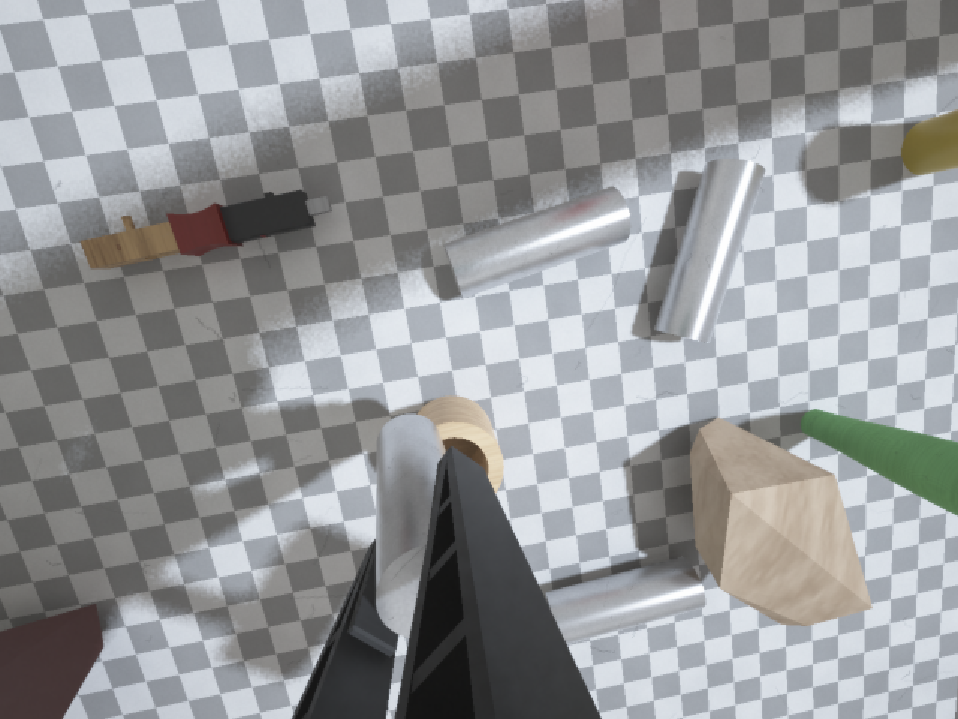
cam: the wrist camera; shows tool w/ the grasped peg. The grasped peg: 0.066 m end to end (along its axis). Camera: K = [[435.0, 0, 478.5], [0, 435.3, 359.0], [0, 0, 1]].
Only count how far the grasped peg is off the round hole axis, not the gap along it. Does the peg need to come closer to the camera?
No.

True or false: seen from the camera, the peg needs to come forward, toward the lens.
False

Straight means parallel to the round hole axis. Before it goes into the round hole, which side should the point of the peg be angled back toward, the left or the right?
It should be angled back toward the right.

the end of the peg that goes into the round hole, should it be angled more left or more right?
right

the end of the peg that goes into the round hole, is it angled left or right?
left

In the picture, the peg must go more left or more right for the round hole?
More right

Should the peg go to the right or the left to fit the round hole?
It should go to the right.

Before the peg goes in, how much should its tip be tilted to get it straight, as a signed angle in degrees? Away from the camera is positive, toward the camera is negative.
+3.3°

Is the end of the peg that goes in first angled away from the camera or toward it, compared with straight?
toward

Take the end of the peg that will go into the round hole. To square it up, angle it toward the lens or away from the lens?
Away from the lens
